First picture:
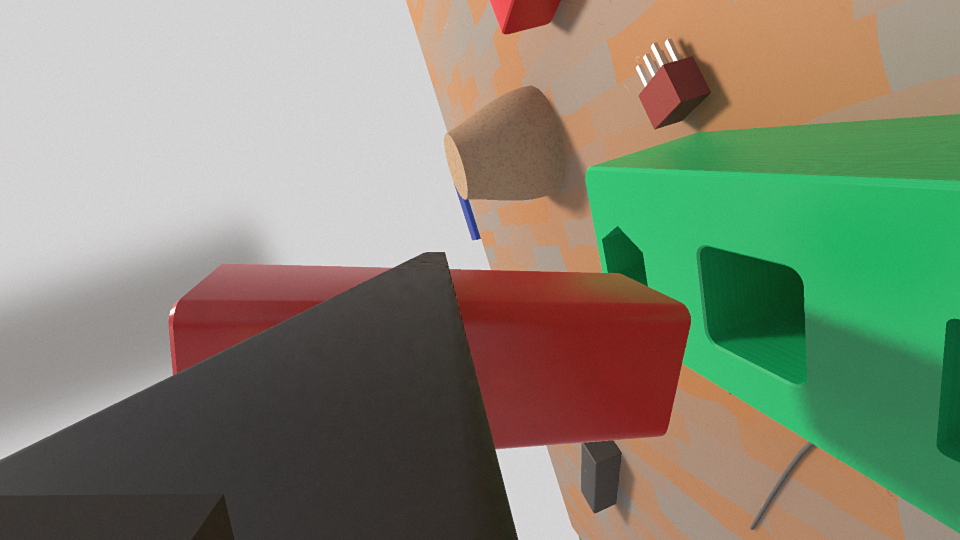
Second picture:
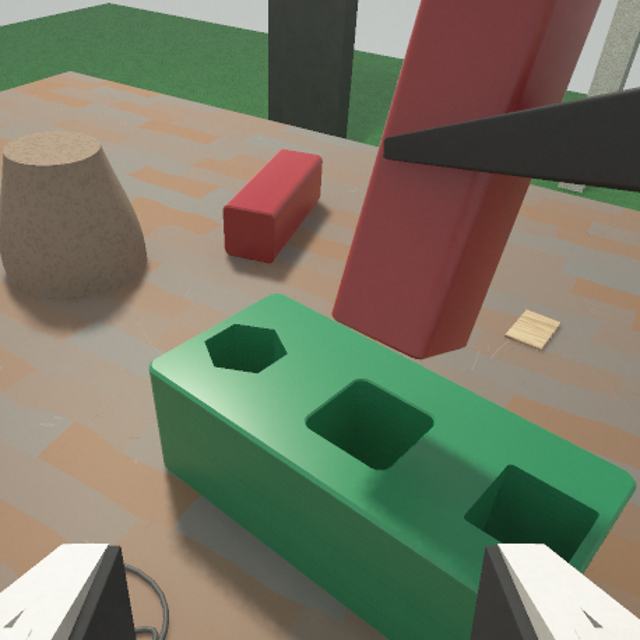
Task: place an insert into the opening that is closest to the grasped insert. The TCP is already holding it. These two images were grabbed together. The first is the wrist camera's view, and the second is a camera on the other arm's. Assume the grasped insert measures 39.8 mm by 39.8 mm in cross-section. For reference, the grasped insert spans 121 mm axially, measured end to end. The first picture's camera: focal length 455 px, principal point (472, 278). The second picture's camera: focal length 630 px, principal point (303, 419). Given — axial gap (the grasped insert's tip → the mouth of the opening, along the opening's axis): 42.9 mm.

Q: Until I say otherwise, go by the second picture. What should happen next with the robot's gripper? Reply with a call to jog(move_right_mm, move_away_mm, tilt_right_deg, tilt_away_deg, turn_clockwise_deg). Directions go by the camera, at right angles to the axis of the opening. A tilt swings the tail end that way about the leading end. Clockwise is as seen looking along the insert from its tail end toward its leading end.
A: jog(-5.1, -2.6, -9, -19, -1)
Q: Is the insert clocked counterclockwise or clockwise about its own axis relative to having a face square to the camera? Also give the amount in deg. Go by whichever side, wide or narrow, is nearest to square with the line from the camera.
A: clockwise, 26°
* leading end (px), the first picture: (639, 348)
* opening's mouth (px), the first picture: (746, 312)
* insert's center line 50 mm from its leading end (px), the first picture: (484, 351)
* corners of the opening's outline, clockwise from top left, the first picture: (696, 244), (801, 270), (805, 391), (707, 341)
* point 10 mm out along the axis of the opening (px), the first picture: (721, 322)
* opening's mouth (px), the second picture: (370, 420)
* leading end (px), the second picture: (399, 333)
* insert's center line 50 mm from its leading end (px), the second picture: (446, 192)
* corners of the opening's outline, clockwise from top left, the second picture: (300, 422), (361, 376), (439, 419), (382, 473)
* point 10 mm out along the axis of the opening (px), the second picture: (373, 402)
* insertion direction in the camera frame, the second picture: [-0.04, 0.73, 0.68]
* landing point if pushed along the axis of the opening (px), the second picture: (383, 418)
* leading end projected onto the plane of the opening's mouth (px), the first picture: (753, 302)
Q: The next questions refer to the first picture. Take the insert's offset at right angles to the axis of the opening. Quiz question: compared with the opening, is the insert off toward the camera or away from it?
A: Toward it
